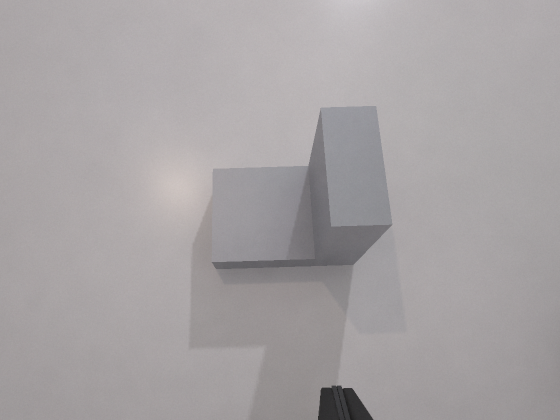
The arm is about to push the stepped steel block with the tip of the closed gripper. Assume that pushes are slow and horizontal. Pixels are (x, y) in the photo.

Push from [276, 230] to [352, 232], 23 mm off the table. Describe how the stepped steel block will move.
It slides, and turns counterclockwise by about 35° (seen from above).
